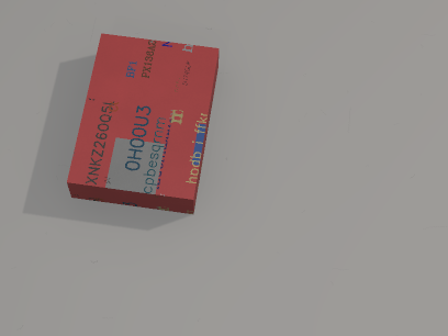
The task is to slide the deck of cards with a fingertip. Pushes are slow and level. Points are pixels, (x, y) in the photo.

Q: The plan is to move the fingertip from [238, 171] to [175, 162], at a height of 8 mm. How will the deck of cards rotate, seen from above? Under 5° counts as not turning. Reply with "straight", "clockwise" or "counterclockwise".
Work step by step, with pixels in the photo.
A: In the photo, it goes mostly left.
The center of mass is at [146, 121].
The push's line passes below the center of mass.
Pushing left, below the center of mass, turns it clockwise.
Answer: clockwise
